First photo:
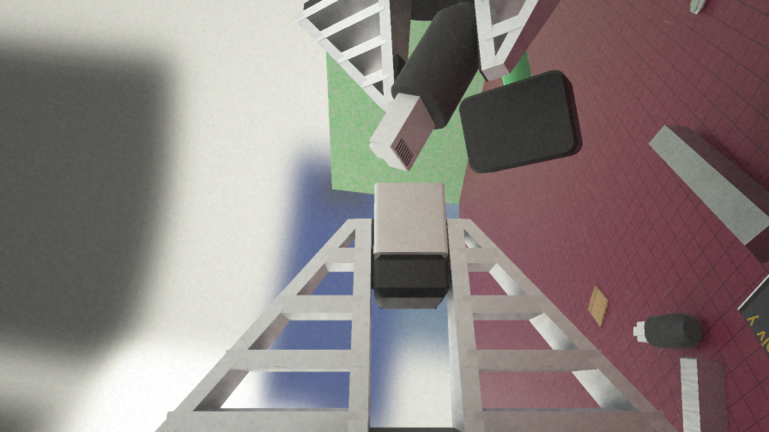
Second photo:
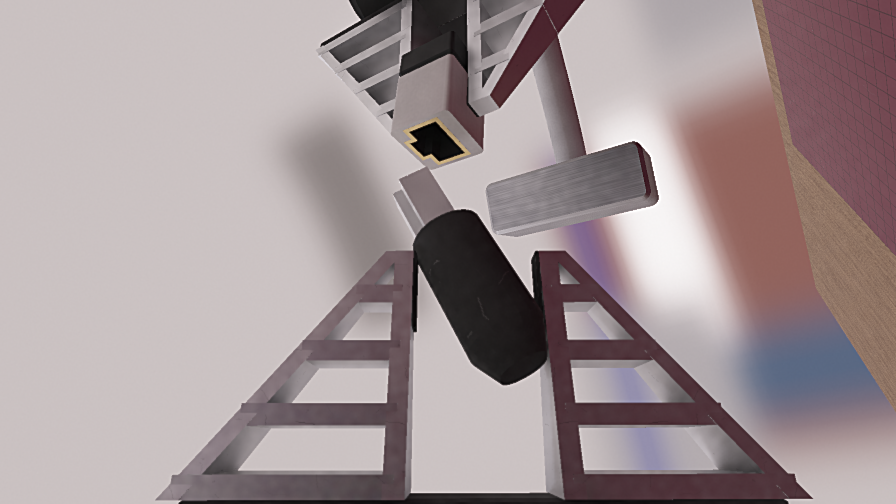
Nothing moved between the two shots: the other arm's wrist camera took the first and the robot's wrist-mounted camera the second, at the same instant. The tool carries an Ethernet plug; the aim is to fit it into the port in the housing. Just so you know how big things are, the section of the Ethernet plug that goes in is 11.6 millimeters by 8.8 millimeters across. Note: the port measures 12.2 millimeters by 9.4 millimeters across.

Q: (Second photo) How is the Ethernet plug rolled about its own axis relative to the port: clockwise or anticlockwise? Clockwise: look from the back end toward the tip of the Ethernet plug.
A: clockwise
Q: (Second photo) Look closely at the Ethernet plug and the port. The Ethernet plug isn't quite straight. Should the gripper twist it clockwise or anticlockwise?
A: anticlockwise
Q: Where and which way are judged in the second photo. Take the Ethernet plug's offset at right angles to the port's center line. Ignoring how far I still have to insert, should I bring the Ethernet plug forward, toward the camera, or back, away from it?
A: I should bring it forward.
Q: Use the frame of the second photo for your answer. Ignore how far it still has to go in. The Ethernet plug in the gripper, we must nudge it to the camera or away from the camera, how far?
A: To the camera, 2.6 mm.
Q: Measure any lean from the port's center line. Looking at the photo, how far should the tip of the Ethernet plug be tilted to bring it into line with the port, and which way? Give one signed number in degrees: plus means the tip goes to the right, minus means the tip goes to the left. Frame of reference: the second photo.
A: 28°
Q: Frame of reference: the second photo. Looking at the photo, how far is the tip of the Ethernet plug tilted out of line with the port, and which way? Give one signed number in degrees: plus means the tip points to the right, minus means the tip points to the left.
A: -28°
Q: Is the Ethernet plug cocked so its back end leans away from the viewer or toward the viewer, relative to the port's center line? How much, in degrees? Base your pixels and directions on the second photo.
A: toward, 13°
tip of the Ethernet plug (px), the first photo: [389, 157]
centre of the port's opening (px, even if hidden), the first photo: [407, 198]
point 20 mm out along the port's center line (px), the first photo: [406, 127]
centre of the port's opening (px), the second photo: [437, 142]
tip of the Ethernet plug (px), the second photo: [417, 189]
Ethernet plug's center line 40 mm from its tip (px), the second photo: [508, 341]
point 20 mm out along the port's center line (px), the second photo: [430, 219]
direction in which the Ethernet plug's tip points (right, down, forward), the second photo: [-0.43, -0.73, 0.53]
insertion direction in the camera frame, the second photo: [0.06, -0.90, 0.44]
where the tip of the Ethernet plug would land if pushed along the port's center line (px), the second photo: [421, 148]
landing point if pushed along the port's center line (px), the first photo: [389, 198]
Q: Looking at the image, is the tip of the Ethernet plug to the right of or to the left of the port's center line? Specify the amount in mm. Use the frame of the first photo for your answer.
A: left, 4.3 mm
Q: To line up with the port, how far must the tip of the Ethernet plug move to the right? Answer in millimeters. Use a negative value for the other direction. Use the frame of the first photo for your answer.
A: 4.3
